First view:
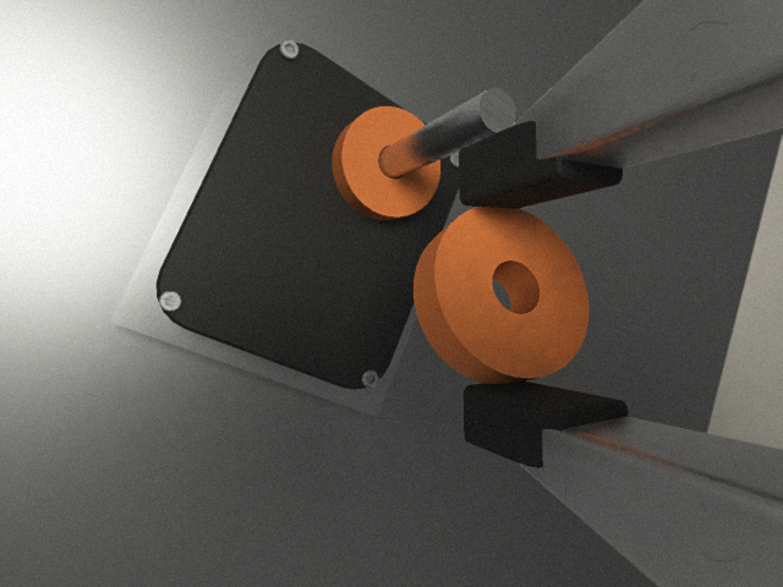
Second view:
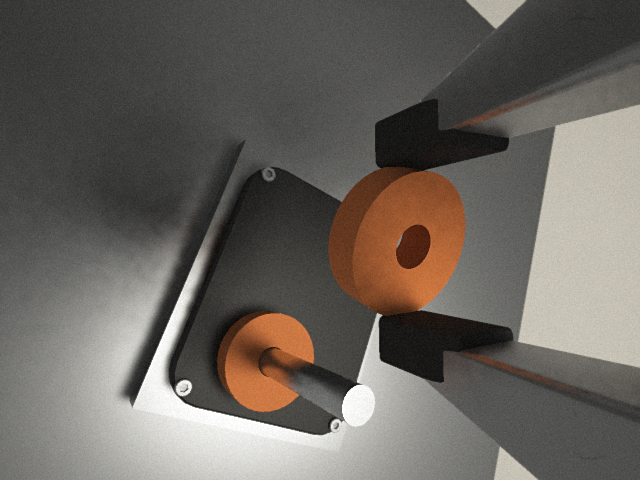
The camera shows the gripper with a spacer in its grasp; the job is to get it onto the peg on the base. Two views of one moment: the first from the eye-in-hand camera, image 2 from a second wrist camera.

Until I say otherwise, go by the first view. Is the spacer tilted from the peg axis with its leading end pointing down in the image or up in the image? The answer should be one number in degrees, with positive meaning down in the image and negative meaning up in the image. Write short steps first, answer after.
Leading end at (488, 301)
10 mm back along its center line: (520, 284)
If it were straight, that would be at (524, 303)
The difference has a component of 18.2 px up in the image
At about 5.71 px/mm, that's 18.2 / 5.71 = 3.2 mm
Its back end leans asin(3.2 / 10) = 19° that way, so its leading end points down in the image
Final answer: 19

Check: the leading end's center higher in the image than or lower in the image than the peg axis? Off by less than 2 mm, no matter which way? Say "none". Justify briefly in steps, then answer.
Leading end at (488, 301), peg at (498, 110)
Gap along the axis ≈ 5.2 mm
Pushed straight on, it lands at (473, 300)
Its miss has a component of 179.6 px down in the image
Scale that way ≈ 5.02 px/mm
Offset = 179.6 / 5.02 = 35.8 mm
Final answer: lower

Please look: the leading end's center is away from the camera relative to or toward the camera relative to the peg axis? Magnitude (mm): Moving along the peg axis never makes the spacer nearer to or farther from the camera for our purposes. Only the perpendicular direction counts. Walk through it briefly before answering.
The first view: leading end at (488, 301), peg at (498, 110)
The second view: leading end at (386, 236), peg at (358, 405)
Let g be the gap along the axis, d the offset away from the first view's camera, and s the offset downward in the first view
s ≈ 35.8 mm
In the first view it looks -14.3 mm out along the axis: 0.66 g + 0.73 d - 0.19 s = -14.3
In the second view it looks -8.6 mm out along the axis: 0.64 g - 0.53 d - 0.56 s = -8.6
Solving: g = 5.4 mm, d = -15.1 mm
Final answer: toward, 15.1 mm
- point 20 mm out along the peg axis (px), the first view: (572, 73)
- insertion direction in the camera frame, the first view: [-0.43, -0.02, 0.90]
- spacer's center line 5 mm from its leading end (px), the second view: (401, 242)
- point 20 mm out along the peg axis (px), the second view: (422, 437)
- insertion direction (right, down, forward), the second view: [-0.51, 0.05, 0.86]
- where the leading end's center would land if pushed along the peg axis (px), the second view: (372, 237)

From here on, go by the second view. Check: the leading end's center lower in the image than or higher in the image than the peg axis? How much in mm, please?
higher, 38.6 mm

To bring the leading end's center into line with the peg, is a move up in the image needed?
no

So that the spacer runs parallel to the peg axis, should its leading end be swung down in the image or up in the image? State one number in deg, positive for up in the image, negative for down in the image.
-17
